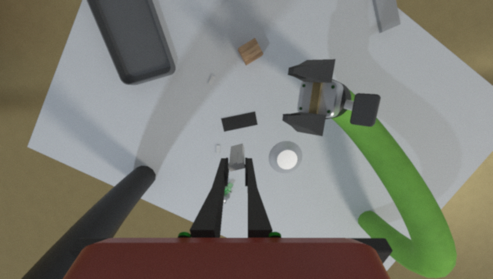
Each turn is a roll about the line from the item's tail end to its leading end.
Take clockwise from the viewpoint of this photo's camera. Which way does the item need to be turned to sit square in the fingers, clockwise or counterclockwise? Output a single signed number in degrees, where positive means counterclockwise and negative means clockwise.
-17.6
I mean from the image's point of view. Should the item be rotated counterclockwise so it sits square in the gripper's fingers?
no
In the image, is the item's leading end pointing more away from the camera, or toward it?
away
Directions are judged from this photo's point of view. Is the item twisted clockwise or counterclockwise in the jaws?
counterclockwise
